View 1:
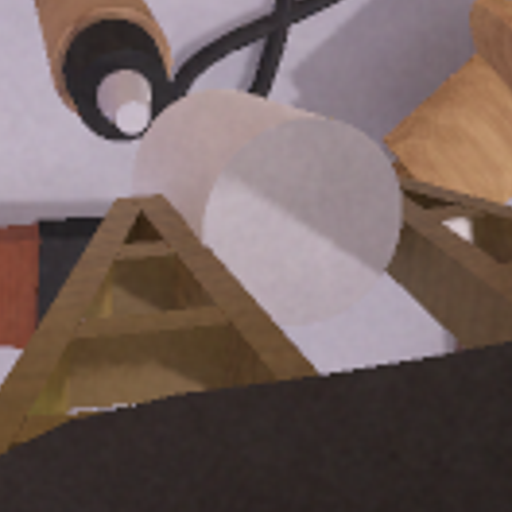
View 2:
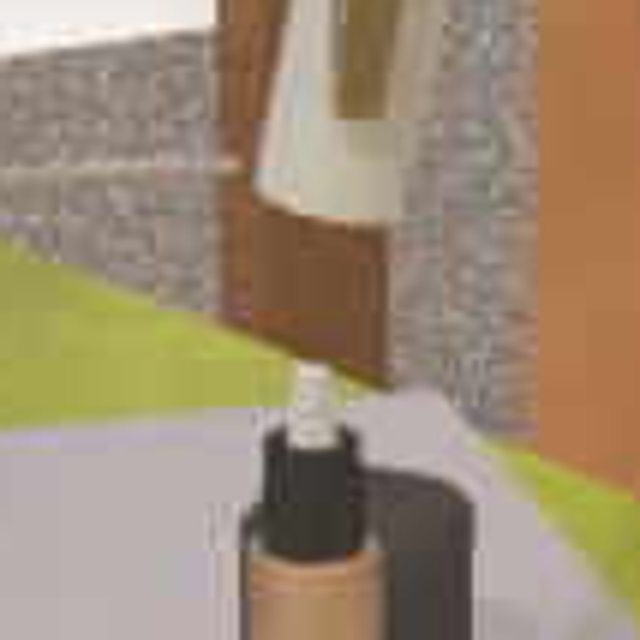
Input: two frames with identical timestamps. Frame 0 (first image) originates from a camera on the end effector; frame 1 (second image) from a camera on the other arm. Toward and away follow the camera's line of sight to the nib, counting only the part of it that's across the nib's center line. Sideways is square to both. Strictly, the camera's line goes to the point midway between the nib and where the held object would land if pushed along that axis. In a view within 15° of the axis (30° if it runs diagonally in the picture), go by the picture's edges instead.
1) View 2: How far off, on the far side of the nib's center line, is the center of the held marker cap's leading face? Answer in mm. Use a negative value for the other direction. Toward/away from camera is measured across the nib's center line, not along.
-5.8

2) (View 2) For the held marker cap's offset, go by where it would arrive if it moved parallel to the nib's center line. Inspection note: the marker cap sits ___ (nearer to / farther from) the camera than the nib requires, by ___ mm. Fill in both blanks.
Nearer to, 5.8 mm

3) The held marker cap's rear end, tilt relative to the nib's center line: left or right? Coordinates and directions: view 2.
right

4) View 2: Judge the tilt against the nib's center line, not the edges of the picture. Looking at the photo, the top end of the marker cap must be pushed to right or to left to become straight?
left
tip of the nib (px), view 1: [132, 117]
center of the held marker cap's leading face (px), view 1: [214, 173]
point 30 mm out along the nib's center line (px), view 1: [166, 203]
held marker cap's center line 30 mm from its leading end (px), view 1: [304, 222]
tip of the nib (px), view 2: [312, 369]
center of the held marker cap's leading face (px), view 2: [328, 197]
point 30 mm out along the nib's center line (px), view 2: [311, 143]
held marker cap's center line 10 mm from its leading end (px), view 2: [344, 121]
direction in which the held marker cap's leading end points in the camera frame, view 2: [-0.21, 0.93, 0.30]
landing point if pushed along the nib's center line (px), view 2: [328, 384]
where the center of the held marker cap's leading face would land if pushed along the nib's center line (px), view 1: [180, 107]

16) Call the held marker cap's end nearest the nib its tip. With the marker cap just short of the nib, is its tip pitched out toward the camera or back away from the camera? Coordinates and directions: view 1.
Back away from the camera

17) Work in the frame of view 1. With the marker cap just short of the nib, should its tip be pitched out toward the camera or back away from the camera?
Out toward the camera
